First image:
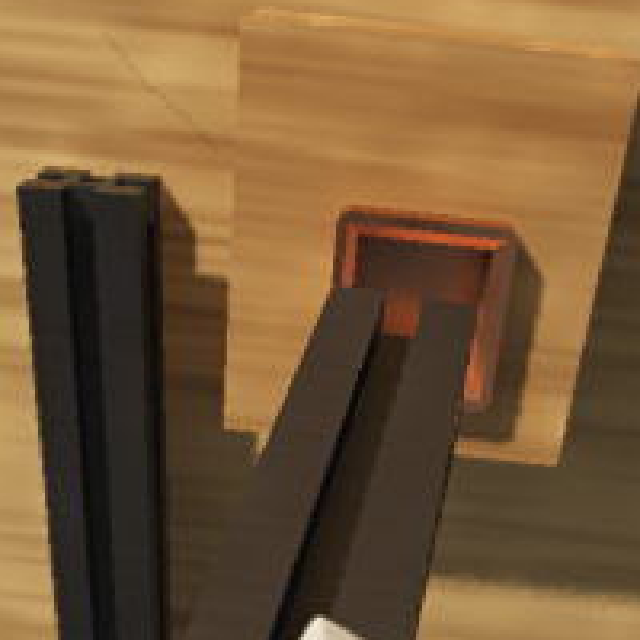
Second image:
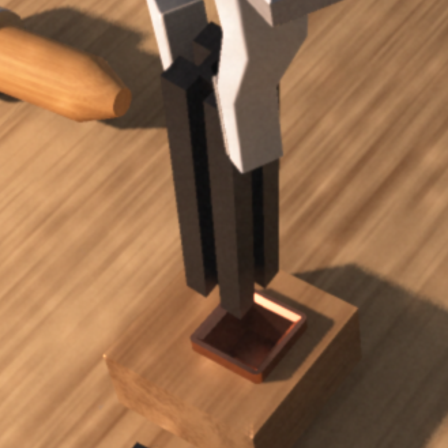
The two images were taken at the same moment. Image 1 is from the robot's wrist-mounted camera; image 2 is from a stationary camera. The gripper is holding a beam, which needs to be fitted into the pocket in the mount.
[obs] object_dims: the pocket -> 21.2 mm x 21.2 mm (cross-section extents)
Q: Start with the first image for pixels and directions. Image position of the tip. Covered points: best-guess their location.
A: [397, 365]

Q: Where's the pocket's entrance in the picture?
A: [416, 315]

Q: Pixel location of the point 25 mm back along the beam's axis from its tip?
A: [369, 459]

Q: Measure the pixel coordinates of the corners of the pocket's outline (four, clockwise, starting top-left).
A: [357, 235], [494, 251], [470, 390], [343, 375]

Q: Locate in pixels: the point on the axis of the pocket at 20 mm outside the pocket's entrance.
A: [415, 351]

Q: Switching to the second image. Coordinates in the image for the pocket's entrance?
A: [248, 327]

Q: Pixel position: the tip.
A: [233, 278]

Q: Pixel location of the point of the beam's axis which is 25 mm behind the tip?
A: [230, 237]

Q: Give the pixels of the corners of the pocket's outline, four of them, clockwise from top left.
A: [241, 291], [294, 318], [255, 364], [202, 336]

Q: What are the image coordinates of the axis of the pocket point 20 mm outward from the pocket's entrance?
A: [240, 288]

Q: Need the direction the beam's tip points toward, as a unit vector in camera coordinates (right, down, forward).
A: [-0.05, 0.47, 0.88]

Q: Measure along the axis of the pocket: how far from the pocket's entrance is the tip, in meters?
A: 0.0276 m

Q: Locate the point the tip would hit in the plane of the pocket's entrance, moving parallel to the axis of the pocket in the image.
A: [243, 333]

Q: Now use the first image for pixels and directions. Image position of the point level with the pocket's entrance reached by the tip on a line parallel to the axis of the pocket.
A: [400, 314]

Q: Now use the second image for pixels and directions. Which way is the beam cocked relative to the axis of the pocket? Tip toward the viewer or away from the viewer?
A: away

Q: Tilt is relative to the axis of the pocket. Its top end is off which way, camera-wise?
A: Toward the camera.

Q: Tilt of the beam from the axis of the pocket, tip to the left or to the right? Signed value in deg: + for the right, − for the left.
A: -3.6

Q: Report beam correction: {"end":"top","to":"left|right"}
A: {"end":"top","to":"left"}

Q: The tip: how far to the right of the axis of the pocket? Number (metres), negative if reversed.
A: -0.0018

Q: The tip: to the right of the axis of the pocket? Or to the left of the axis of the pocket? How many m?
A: 0.0018 m left

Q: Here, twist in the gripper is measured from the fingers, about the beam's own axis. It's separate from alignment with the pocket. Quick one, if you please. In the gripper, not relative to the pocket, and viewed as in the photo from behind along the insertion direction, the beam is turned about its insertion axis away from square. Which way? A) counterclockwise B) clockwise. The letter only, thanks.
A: A

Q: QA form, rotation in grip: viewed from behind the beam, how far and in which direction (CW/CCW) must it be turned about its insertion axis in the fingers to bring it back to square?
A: 26.4° CW

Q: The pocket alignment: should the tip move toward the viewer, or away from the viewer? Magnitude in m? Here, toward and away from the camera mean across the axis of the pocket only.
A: 0.0018 m away

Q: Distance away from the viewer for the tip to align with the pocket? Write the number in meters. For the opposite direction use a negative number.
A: 0.0018

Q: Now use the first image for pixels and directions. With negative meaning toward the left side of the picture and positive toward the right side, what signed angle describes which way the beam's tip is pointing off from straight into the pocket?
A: +6.6°
